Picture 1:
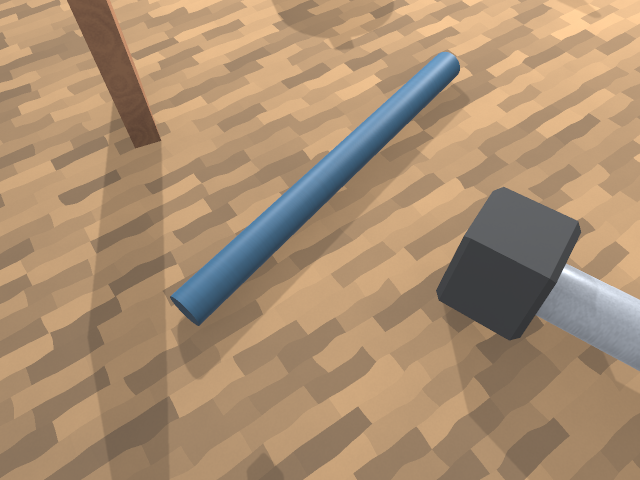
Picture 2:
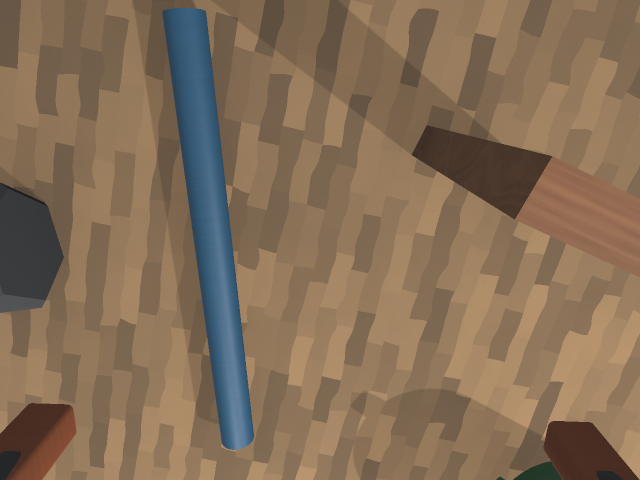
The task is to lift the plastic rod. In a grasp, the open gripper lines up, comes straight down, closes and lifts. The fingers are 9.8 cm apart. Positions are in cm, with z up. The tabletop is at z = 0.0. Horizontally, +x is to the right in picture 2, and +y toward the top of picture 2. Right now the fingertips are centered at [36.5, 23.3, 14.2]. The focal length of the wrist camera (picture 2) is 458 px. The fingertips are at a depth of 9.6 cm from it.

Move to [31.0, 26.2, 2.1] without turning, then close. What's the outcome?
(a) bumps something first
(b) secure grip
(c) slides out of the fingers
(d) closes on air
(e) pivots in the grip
d
